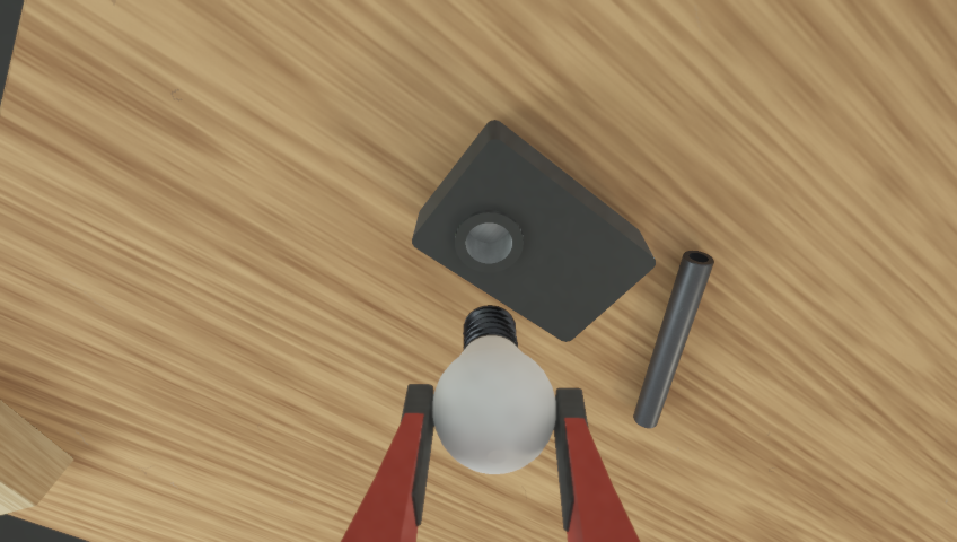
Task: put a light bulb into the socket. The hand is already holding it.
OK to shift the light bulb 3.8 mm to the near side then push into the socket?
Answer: Not yet. Tilt the light bulb's tail end 4 deg to the far side, pivoting on its leading end. Then make that move, and push it straight in.
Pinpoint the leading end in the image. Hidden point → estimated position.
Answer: (489, 325)
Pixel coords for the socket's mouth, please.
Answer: (489, 243)
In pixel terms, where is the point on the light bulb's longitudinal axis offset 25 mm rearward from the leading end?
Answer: (492, 377)
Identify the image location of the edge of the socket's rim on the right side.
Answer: (512, 243)
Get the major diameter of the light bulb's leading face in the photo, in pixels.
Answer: 48
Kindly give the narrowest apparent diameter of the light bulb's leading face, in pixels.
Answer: 39
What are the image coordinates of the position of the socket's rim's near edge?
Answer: (488, 222)
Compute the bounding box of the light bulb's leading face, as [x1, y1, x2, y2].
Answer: [465, 305, 513, 344]
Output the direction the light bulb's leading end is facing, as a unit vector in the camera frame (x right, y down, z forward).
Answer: [-0.02, -0.48, 0.87]
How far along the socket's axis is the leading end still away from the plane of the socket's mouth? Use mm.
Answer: 46.5 mm
